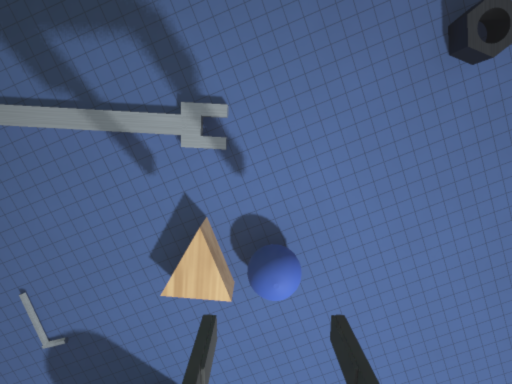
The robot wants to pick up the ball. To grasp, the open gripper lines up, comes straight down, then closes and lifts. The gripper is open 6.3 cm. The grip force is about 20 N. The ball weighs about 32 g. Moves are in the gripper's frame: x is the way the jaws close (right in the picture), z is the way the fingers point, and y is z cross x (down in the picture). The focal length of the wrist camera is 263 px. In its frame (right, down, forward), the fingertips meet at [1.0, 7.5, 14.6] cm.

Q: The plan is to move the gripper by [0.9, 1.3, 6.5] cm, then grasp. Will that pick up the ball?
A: No.

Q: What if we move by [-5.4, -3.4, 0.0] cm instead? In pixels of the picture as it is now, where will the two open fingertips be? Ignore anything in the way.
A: [113, 270] and [231, 270]

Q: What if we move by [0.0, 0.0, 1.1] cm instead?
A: [219, 314] and [325, 314]

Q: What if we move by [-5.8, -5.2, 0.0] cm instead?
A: [103, 237] and [225, 237]

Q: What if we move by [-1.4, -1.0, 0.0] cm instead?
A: [190, 311] and [305, 311]

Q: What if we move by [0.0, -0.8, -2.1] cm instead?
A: [210, 342] and [343, 343]

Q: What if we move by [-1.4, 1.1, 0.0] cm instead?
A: [192, 344] and [303, 344]

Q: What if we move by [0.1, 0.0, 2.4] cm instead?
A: [224, 300] and [321, 301]

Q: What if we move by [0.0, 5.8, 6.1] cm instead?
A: [229, 338] and [306, 338]
